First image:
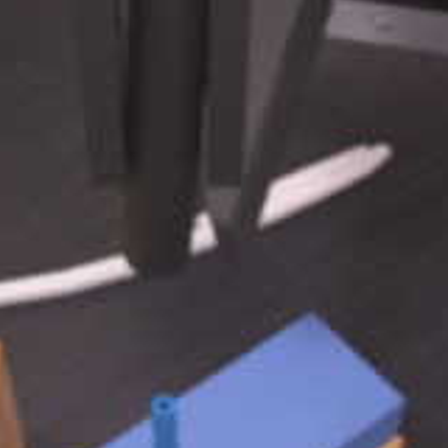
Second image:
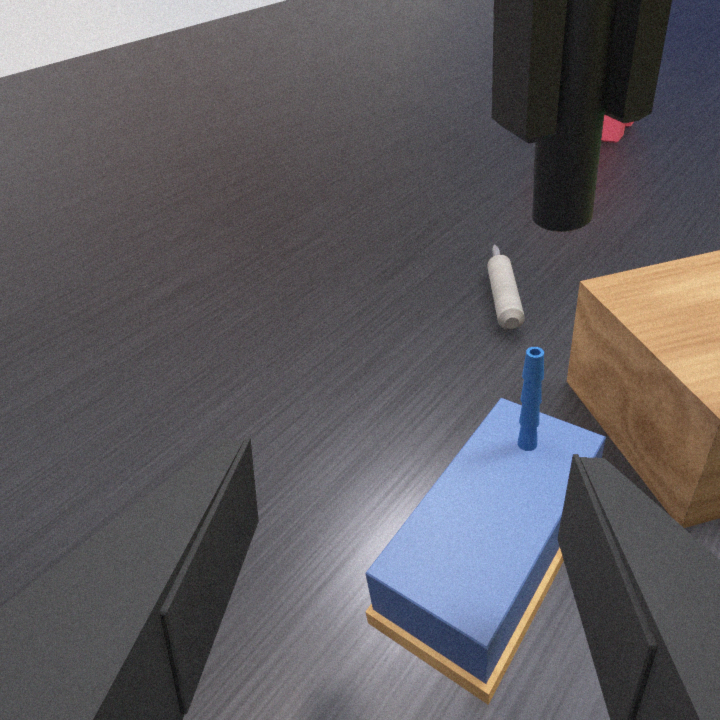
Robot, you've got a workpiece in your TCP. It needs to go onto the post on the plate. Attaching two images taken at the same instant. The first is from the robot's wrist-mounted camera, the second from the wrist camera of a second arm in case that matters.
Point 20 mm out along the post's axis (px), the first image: (160, 323)
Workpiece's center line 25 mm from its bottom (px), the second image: (575, 40)
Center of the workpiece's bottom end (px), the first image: (157, 255)
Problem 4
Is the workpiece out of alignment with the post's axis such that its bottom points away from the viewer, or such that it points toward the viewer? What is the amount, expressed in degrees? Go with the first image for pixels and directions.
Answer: Toward, 3°
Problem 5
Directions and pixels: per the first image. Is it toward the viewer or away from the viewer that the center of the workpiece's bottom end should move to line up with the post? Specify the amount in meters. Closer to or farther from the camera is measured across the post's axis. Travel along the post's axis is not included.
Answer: Toward, 0.0040 m
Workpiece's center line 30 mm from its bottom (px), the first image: (167, 64)
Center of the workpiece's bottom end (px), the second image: (561, 217)
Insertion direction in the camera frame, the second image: [0.10, 0.78, 0.62]
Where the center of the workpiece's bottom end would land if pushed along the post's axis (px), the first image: (162, 383)
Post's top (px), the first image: (163, 405)
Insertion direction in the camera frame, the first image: [0.00, 0.56, 0.83]
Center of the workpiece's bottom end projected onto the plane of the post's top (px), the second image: (546, 364)
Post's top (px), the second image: (535, 352)
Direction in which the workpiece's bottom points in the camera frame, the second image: [0.15, 0.72, 0.67]
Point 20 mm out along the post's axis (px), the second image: (543, 259)
